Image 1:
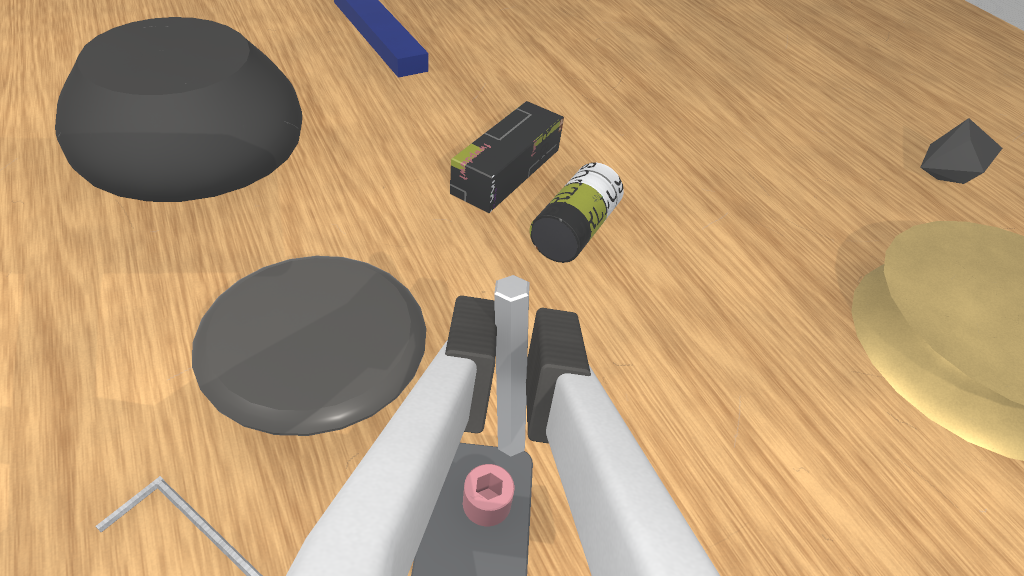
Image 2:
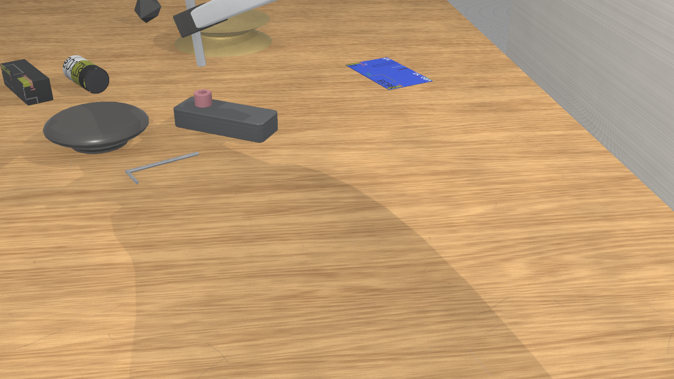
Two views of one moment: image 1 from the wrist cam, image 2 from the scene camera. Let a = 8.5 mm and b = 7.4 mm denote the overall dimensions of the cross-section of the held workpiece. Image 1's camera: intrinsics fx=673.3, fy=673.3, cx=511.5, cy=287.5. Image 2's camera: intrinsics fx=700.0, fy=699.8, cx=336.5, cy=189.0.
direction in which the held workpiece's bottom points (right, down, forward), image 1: [0.00, 0.72, 0.69]
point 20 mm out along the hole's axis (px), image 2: (200, 70)
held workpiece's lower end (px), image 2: (201, 65)
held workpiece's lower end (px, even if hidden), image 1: (511, 444)
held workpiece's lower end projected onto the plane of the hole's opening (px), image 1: (504, 483)
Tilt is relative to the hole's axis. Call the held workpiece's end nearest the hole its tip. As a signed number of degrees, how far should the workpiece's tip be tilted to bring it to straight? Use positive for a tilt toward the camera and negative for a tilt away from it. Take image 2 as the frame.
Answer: +3°
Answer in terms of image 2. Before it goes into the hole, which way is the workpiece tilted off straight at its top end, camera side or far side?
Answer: Camera side
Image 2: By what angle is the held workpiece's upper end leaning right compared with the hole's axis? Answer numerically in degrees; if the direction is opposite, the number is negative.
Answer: -5
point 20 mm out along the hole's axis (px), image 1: (494, 452)
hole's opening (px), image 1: (489, 486)
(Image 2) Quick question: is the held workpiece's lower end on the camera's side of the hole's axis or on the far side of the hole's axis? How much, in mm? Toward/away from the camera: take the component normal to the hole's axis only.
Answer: far side, 5 mm
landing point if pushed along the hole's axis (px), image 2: (203, 90)
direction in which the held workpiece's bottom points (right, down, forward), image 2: [0.06, 0.83, 0.55]
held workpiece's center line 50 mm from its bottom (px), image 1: (512, 321)
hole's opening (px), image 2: (202, 92)
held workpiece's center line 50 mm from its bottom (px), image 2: (191, 8)
